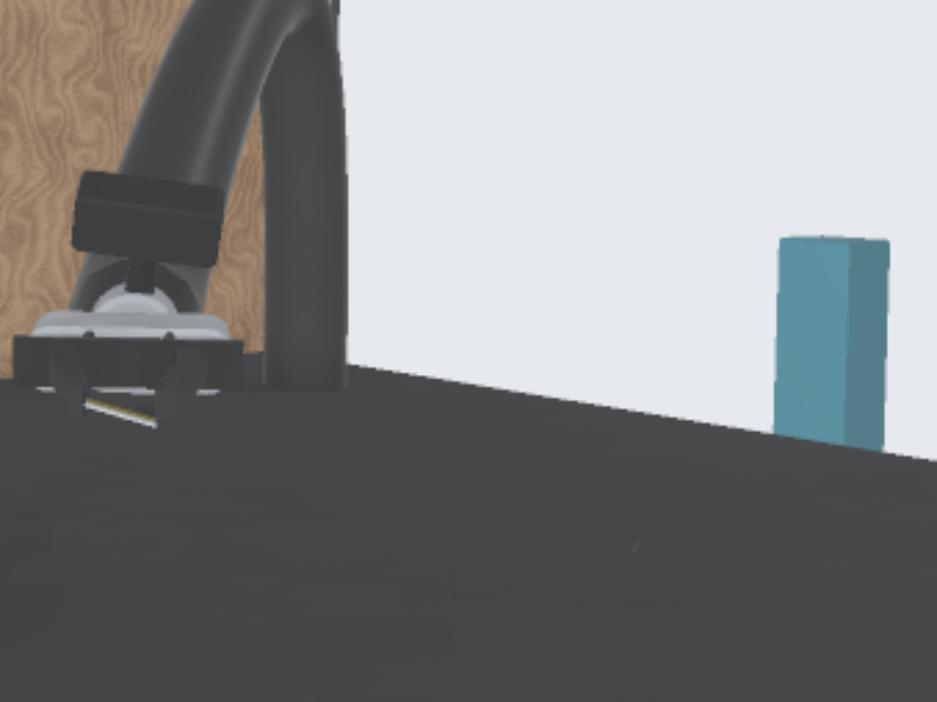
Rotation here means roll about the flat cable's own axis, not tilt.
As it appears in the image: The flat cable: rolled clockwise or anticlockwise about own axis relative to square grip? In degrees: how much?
clockwise, 15°
